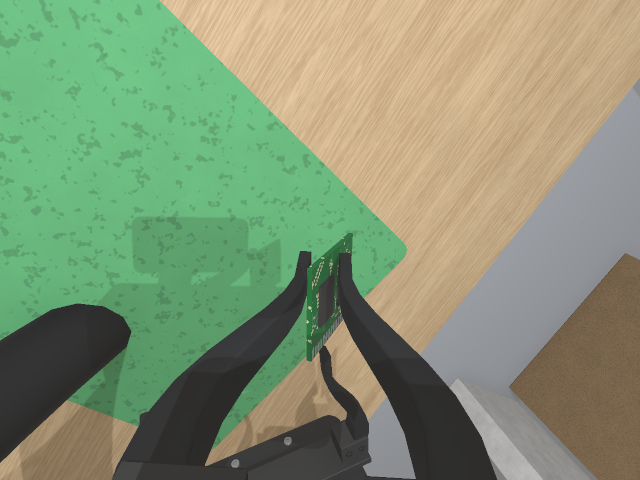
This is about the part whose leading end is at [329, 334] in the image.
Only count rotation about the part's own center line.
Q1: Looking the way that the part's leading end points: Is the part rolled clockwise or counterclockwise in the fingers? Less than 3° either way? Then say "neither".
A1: Clockwise
